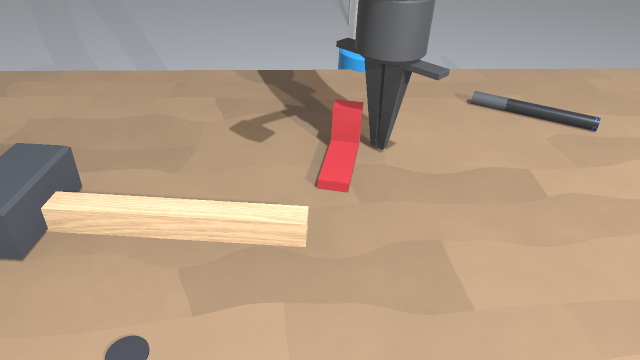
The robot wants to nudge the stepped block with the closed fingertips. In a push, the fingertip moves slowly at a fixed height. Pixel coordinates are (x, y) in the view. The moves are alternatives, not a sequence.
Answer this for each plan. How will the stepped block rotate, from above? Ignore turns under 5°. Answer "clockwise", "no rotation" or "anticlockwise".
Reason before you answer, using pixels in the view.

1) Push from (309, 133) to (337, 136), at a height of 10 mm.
Center of mass: (343, 142)
Looking along the push, its line passes 19 mm left of the center of mass.
Pushing on the left turns it clockwise.
Answer: clockwise

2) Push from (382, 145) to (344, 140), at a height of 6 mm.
Center of mass: (343, 142)
Looking along the push, its line passes 20 mm right of the center of mass.
Pushing on the right turns it counterclockwise.
Answer: anticlockwise
